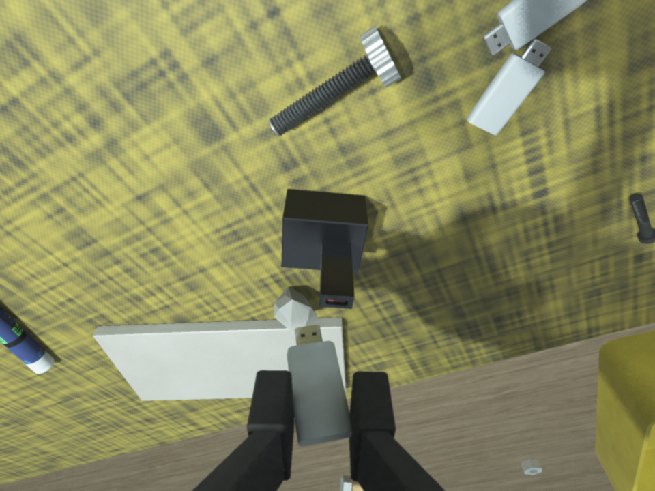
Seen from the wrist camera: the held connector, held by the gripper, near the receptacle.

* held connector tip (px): (307, 327)
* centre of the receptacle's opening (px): (336, 302)
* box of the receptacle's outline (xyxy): [325, 299, 348, 305]
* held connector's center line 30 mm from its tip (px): (323, 423)
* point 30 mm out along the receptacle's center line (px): (338, 373)
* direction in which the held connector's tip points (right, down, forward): [-0.18, -0.71, 0.68]
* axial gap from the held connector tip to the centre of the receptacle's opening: 20.4 mm
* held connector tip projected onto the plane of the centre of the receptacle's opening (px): (309, 282)

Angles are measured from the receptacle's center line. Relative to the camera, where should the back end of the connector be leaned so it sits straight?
Toward the camera

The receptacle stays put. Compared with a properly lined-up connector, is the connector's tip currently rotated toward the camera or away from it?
The tip is rotated 6.1° toward the camera.

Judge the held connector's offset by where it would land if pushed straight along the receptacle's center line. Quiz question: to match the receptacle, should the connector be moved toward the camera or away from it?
Away from it

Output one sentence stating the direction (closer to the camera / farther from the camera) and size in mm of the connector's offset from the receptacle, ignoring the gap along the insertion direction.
The connector is 10.9 mm closer to the camera.
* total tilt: 12.4 degrees
